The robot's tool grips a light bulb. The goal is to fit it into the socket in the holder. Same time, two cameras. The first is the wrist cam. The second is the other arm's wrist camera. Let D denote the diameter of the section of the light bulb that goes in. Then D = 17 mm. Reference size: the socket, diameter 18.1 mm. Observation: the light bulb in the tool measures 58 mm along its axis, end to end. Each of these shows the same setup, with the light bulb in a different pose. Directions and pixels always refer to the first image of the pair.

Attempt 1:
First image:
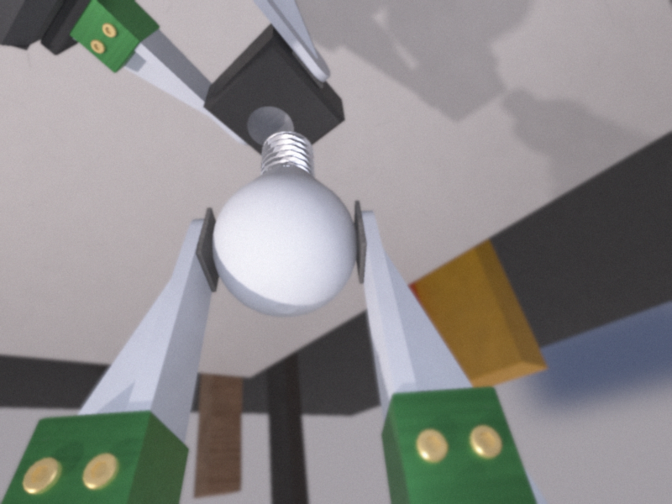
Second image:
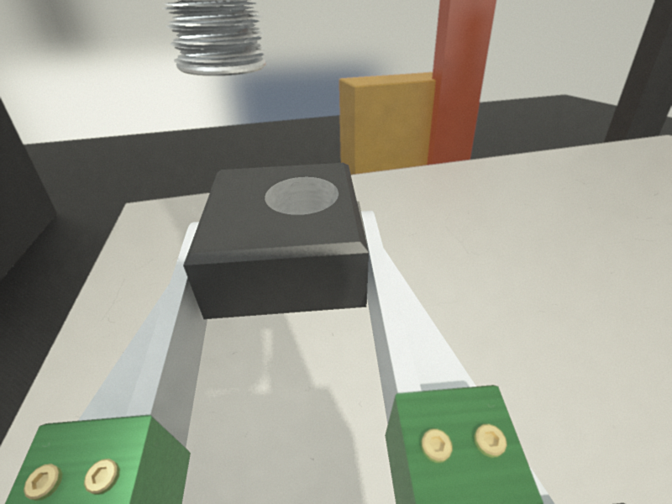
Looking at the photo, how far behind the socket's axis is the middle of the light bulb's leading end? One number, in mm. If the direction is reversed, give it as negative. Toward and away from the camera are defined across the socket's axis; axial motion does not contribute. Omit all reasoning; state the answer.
-10.8
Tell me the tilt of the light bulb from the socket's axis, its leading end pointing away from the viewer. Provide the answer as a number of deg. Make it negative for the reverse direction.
-3
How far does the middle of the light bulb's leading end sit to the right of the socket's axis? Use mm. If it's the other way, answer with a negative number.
+6.7
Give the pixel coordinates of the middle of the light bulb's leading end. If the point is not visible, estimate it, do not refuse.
(288, 151)
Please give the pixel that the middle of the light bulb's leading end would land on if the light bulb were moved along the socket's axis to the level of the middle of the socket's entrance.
(289, 104)

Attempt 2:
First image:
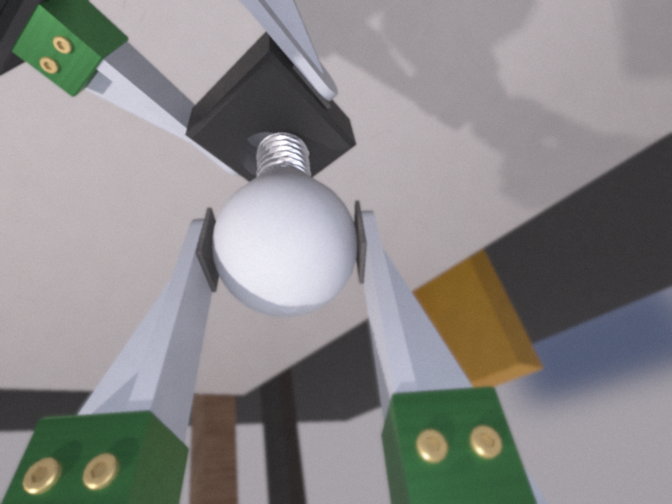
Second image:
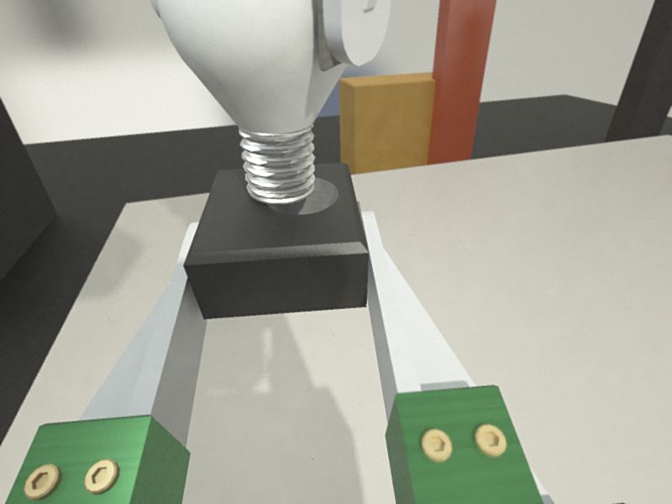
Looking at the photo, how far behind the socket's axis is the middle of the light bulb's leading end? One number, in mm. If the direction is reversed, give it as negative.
-2.1
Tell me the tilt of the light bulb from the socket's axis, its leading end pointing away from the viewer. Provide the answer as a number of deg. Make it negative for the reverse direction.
-3
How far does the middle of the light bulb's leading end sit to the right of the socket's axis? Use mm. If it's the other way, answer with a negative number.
+4.9
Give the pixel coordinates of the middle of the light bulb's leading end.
(282, 152)
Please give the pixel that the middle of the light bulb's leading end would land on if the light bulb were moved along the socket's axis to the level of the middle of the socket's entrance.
(282, 151)

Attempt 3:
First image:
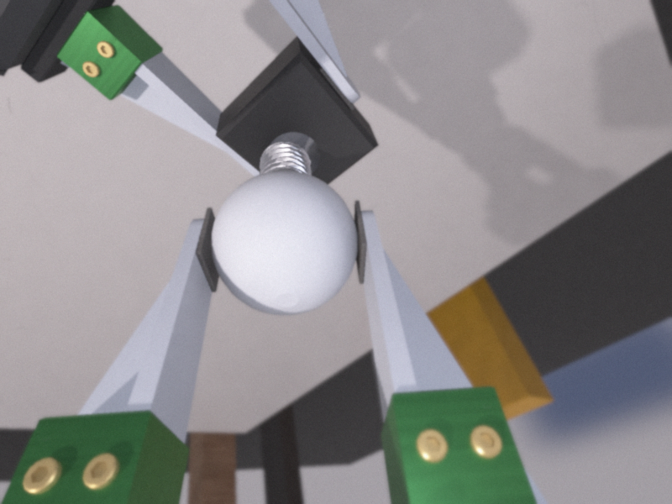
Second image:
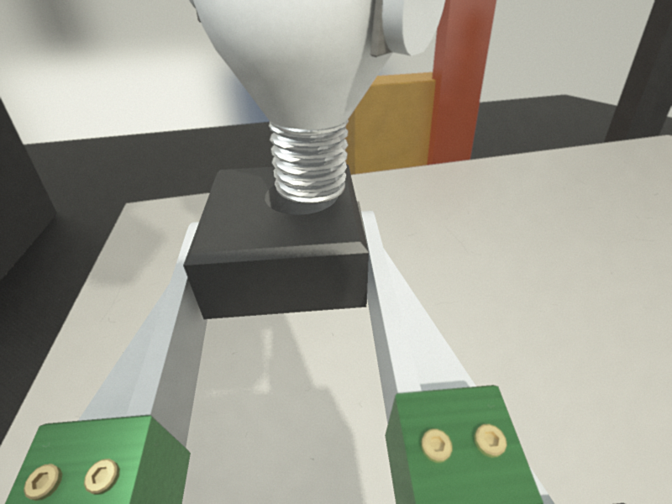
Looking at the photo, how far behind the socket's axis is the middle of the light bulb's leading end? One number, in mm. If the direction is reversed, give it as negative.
+0.2
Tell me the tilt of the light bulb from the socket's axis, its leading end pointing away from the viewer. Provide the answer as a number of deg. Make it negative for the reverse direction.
-2
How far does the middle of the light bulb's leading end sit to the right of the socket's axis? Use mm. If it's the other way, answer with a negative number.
-2.9
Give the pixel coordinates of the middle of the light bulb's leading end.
(285, 162)
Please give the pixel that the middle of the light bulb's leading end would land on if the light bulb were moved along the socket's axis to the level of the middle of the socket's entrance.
(285, 158)

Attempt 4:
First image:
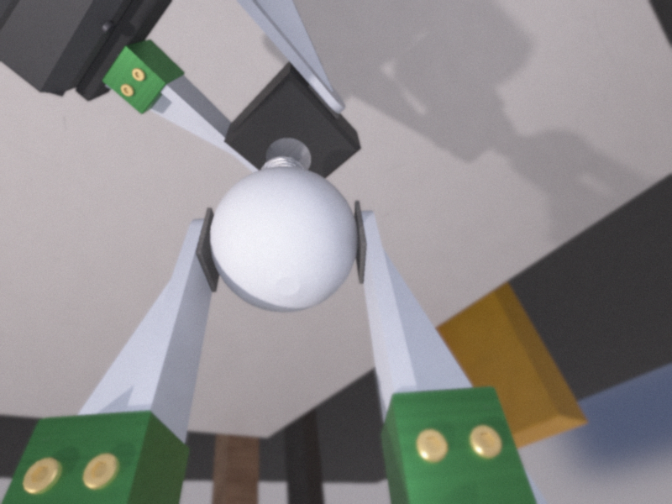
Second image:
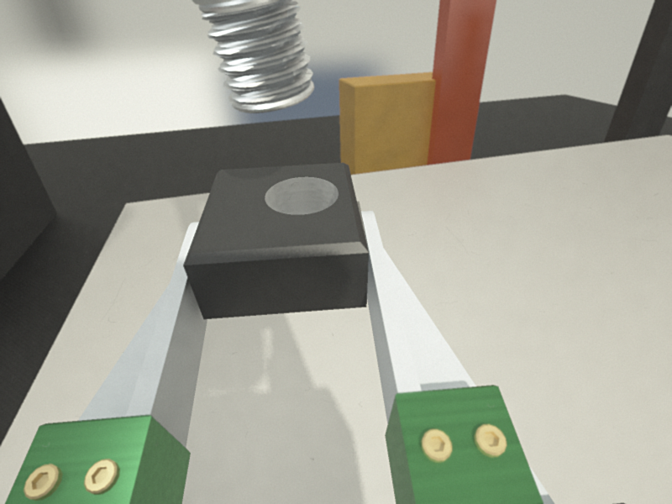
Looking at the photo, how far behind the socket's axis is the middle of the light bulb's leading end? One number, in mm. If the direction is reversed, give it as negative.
-5.6
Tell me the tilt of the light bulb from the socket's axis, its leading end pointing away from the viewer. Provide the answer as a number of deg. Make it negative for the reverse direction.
+7
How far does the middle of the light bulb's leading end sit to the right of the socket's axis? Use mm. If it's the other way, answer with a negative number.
-1.3
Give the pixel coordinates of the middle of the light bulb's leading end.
(283, 178)
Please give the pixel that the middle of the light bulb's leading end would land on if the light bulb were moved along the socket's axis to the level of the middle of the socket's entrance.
(286, 145)

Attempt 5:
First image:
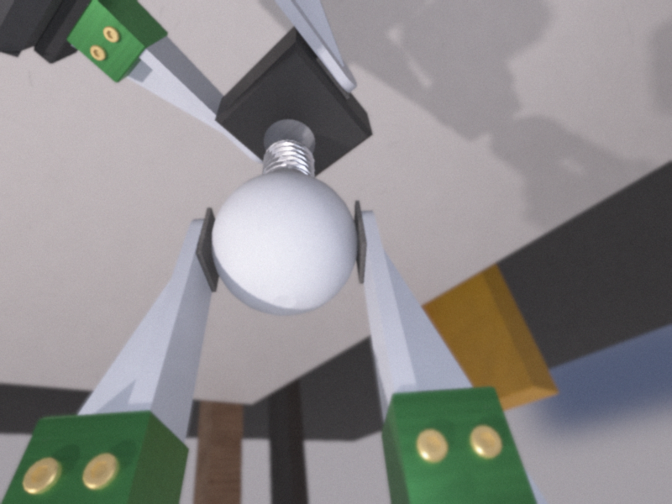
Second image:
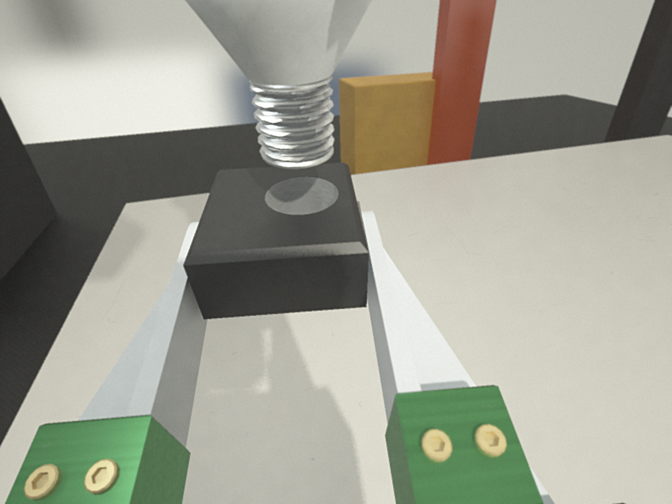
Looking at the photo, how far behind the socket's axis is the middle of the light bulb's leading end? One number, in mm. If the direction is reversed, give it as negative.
0.0
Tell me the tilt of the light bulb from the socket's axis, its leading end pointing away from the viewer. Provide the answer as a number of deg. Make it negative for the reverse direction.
0
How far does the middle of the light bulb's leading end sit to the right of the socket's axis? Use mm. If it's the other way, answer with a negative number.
0.0
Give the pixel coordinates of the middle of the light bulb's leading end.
(289, 160)
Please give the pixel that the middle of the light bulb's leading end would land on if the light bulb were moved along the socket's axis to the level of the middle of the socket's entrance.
(289, 143)
